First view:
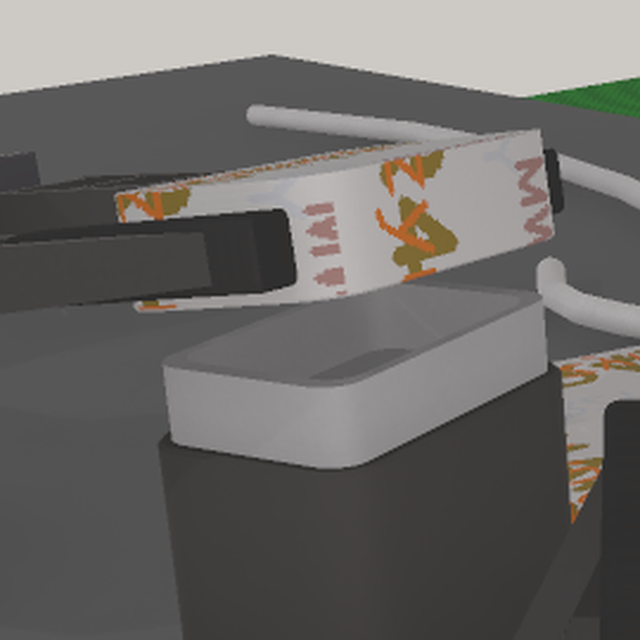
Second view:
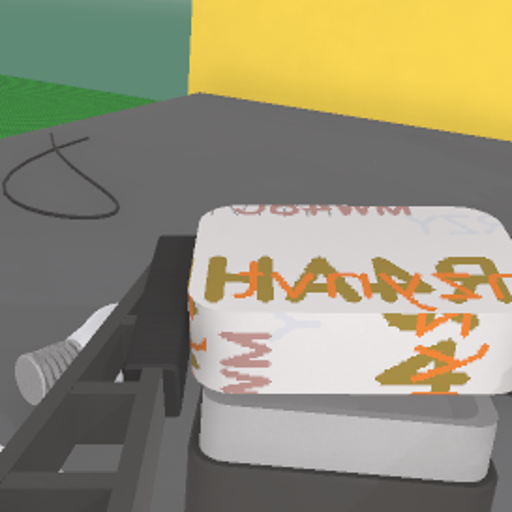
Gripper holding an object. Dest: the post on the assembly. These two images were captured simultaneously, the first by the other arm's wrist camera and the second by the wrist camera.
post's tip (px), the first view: [359, 327]
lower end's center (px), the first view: [353, 271]
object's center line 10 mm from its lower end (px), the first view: [341, 192]
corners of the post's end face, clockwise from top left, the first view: [146, 364], [377, 274], [555, 293], [337, 391]
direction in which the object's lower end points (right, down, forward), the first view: [0.13, 0.98, 0.18]
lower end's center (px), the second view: [352, 328]
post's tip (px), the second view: [346, 367]
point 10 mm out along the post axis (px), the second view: [353, 313]
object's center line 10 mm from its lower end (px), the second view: [356, 274]
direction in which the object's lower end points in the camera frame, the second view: [-0.02, 0.89, 0.45]
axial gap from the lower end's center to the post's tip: 7.3 mm
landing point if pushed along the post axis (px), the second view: [347, 367]
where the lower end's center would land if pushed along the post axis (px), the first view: [359, 327]
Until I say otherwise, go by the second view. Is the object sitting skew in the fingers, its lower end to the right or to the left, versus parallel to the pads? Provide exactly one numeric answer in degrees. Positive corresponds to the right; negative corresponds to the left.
0
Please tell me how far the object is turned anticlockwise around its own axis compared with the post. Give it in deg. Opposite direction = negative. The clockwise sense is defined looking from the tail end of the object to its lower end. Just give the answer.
2
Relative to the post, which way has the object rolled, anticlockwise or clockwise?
anticlockwise
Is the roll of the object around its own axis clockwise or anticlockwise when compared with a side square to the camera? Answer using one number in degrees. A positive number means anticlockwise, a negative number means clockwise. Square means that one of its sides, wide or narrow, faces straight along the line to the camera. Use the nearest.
8
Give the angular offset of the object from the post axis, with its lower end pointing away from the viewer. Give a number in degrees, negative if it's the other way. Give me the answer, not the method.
8
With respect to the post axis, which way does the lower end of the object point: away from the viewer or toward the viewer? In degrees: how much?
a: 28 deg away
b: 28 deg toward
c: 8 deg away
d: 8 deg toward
c
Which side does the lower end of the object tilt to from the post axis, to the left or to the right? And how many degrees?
right, 3 deg
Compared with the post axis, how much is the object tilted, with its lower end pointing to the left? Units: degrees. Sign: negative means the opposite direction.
-3
